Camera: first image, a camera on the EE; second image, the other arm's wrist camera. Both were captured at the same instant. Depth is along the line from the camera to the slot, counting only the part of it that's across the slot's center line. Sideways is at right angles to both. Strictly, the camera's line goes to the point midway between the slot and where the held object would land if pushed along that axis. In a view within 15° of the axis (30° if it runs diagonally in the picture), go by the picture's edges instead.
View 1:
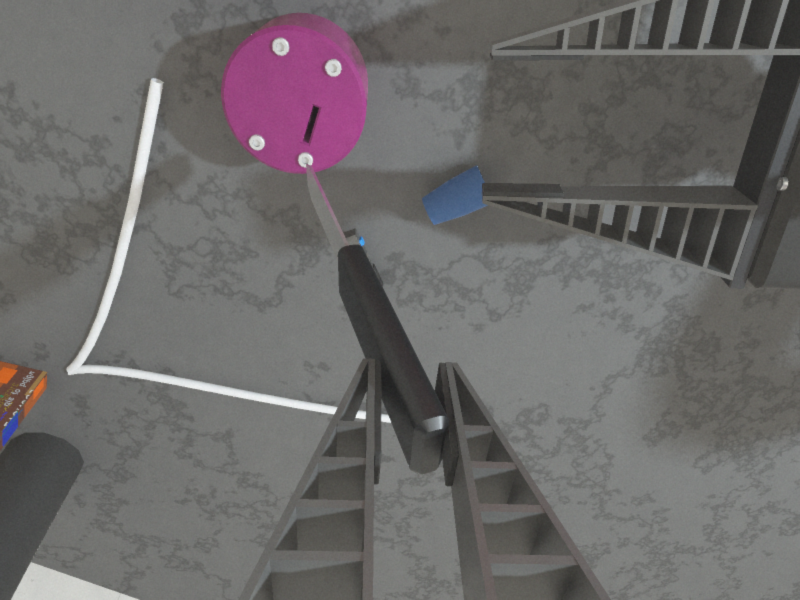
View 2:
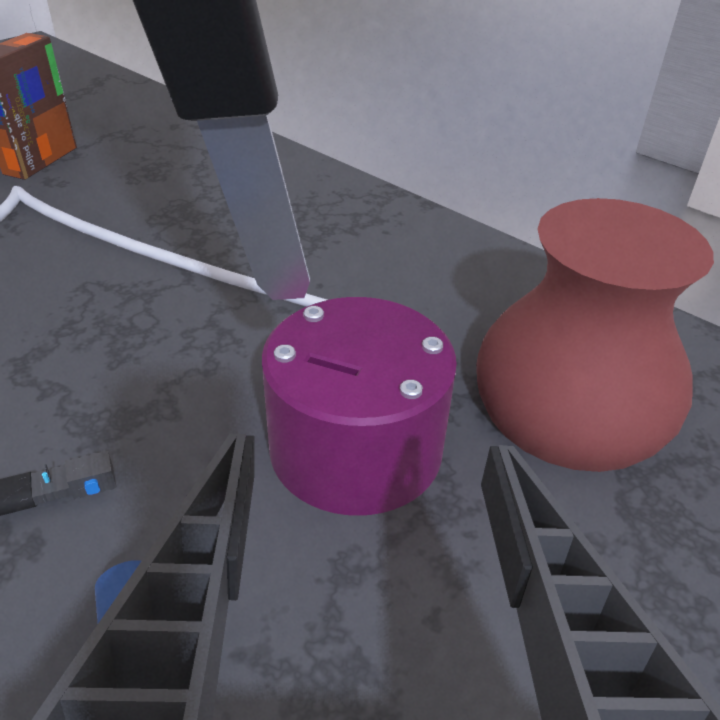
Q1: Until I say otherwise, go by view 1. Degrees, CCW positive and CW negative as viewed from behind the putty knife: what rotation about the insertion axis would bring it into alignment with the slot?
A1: -20°
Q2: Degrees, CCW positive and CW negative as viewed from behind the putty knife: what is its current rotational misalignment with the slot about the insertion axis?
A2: 20°
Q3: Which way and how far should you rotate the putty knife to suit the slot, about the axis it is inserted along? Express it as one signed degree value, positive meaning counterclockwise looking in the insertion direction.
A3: -20°
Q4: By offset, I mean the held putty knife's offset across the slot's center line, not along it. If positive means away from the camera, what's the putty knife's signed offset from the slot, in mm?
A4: +11.9 mm
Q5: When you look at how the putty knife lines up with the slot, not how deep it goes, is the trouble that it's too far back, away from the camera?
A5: Yes
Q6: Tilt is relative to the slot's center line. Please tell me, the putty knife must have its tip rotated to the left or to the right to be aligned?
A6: To the right.
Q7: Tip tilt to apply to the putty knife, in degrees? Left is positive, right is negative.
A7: -19°
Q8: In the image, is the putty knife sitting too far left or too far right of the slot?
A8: Right
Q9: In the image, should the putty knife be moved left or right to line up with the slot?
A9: Left
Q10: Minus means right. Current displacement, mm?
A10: -5.3 mm
